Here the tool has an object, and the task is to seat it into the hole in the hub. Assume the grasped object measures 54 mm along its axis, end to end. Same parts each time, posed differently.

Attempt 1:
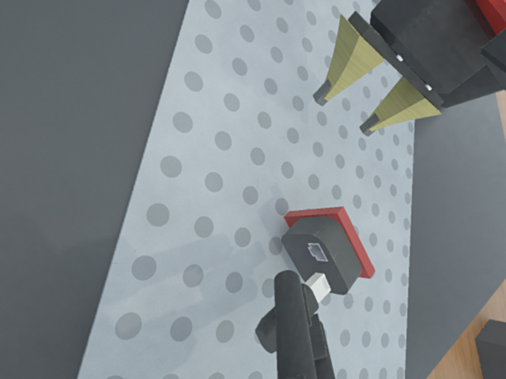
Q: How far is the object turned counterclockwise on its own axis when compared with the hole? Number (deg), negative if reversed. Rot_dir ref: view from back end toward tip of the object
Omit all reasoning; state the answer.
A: 1

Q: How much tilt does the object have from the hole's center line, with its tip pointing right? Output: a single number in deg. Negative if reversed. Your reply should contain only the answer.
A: 6

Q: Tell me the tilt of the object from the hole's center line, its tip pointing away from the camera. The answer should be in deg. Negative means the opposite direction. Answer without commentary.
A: 4
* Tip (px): [323, 281]
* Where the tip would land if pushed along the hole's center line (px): [332, 269]

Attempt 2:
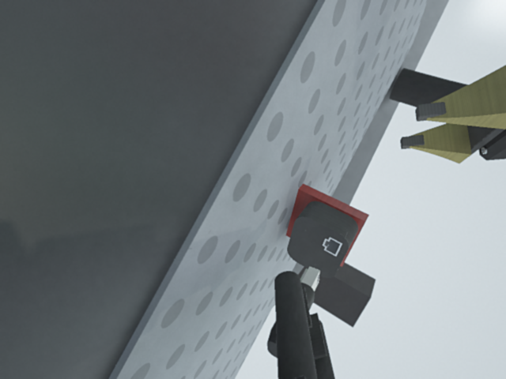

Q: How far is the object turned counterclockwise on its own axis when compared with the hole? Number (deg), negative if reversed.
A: 11

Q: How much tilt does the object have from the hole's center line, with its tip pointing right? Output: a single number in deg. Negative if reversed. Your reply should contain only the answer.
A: -3
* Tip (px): [314, 274]
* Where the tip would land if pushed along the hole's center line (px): [330, 246]

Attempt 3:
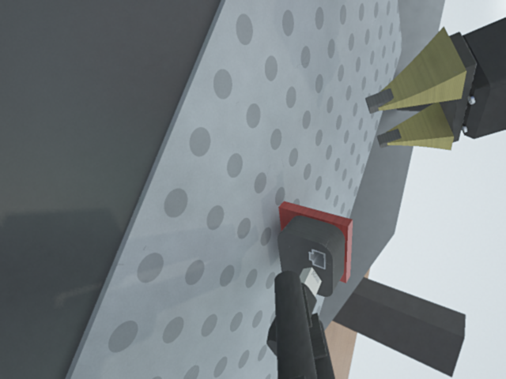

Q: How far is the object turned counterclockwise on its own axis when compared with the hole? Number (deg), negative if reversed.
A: 31

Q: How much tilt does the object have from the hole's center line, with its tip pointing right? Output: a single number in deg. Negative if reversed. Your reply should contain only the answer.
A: -6

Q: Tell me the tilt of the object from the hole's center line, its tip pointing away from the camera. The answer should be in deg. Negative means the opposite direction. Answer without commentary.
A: 5
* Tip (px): [312, 274]
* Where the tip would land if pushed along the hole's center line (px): [318, 265]

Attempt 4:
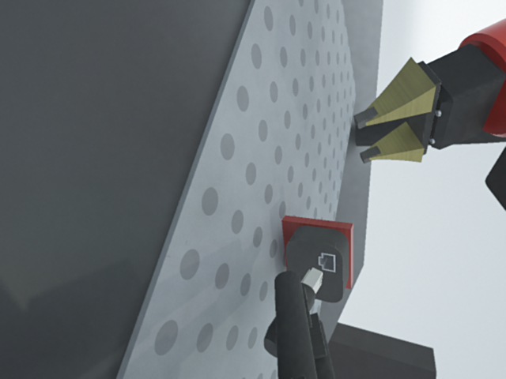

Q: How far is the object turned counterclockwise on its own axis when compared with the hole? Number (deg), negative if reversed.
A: -10

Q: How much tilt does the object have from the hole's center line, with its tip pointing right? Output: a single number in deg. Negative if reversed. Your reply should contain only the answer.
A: 7

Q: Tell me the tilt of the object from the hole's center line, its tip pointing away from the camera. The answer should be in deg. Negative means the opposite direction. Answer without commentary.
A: -10
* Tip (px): [317, 275]
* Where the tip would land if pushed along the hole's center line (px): [325, 257]

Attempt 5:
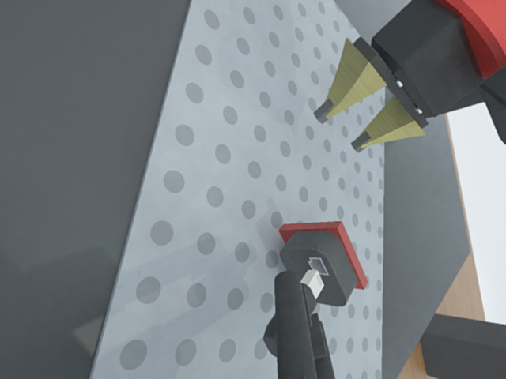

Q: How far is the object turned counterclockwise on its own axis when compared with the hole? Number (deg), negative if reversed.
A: -1

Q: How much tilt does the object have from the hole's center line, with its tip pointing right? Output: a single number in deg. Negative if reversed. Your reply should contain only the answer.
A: 0

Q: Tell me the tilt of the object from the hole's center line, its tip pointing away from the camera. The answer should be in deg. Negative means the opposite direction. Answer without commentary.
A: 4
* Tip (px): [316, 277]
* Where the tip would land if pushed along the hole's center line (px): [322, 266]

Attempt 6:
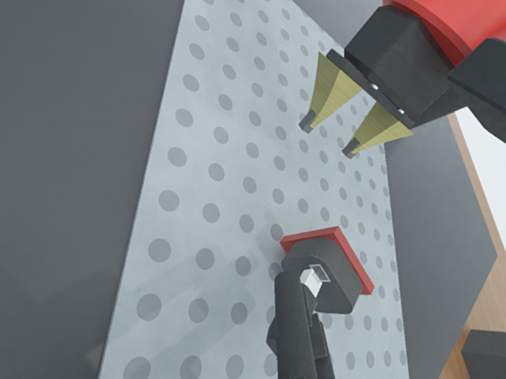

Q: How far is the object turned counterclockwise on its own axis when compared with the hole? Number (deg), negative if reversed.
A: 2

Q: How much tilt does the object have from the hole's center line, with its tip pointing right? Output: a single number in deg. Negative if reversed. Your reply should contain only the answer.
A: -4

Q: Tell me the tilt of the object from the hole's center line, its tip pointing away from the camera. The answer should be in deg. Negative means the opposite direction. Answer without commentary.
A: 6
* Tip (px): [313, 276]
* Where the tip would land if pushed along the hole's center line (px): [318, 268]

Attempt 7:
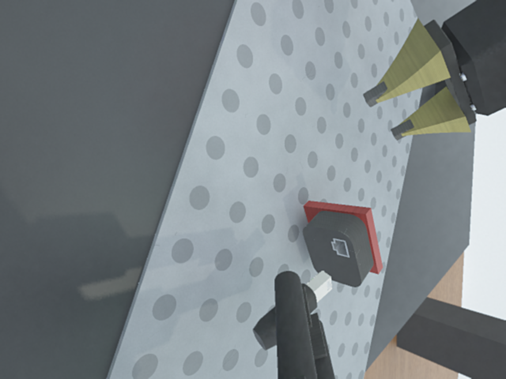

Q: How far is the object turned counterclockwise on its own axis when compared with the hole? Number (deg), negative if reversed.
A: -13

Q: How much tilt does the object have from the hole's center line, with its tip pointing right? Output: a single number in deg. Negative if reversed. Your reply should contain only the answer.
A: 10

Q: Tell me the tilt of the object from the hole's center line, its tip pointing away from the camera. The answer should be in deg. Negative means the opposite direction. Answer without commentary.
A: -8
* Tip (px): [327, 279]
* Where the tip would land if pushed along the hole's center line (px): [350, 249]

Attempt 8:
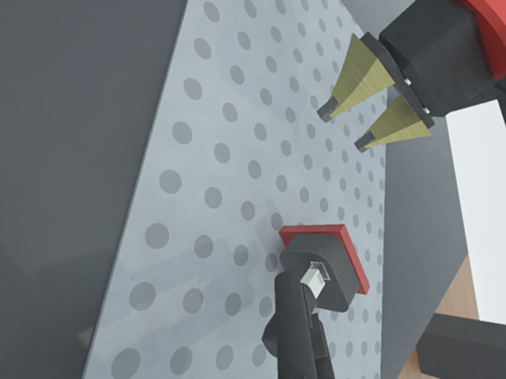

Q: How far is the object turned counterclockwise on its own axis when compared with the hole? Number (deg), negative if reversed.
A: 0

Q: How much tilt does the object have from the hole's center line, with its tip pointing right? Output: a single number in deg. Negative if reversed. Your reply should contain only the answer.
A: 0

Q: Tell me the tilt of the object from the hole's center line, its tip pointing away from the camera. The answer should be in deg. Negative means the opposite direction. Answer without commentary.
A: 0
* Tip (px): [317, 275]
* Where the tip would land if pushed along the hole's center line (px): [320, 270]
